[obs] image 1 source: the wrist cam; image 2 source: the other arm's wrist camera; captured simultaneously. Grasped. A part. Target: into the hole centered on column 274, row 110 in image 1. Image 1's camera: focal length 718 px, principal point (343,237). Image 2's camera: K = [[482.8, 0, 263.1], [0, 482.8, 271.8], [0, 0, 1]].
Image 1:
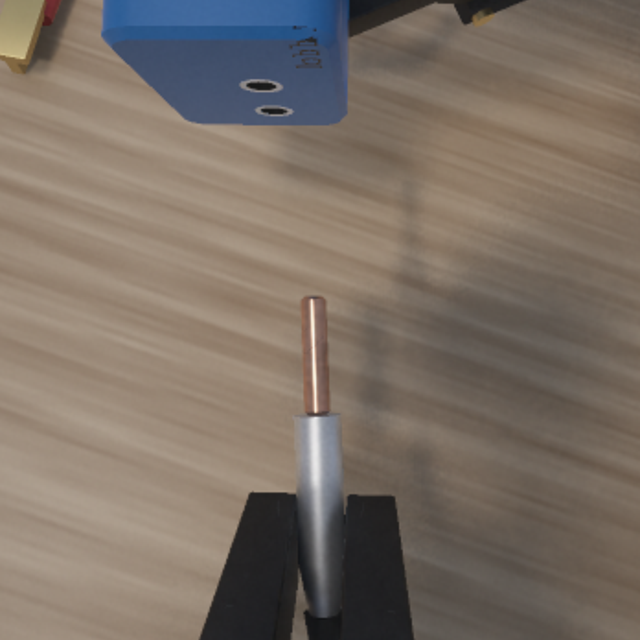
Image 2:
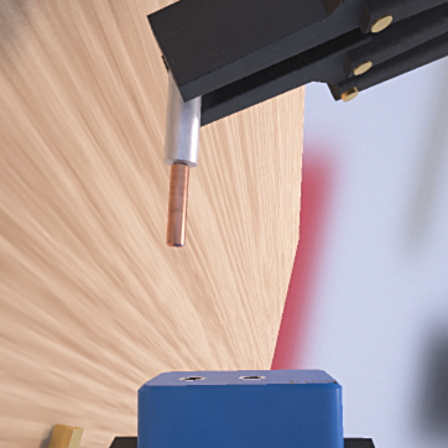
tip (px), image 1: (313,296)
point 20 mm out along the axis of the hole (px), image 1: (271,239)
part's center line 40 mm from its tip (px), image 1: (322,568)
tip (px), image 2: (175,247)
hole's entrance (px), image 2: (192,378)
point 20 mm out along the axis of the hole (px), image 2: (192,288)
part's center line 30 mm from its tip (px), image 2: (183,108)
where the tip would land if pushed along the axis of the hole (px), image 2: (175,382)
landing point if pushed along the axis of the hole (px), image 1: (316,115)
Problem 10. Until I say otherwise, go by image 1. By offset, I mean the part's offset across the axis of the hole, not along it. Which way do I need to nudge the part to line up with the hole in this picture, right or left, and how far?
Left, 7 mm
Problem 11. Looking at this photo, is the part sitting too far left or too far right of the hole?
It's sitting too far right.
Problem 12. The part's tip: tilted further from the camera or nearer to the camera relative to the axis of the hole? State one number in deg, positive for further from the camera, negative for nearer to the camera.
4
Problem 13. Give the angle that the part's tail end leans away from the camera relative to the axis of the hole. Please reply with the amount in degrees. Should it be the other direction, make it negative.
-4
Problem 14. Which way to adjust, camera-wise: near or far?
Near.
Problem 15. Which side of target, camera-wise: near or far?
Far.
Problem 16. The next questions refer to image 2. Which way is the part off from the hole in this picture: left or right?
left
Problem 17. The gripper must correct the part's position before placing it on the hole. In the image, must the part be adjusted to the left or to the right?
To the right
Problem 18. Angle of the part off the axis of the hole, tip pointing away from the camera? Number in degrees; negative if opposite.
4
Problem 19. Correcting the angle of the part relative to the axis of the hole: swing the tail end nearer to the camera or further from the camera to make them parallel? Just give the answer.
further
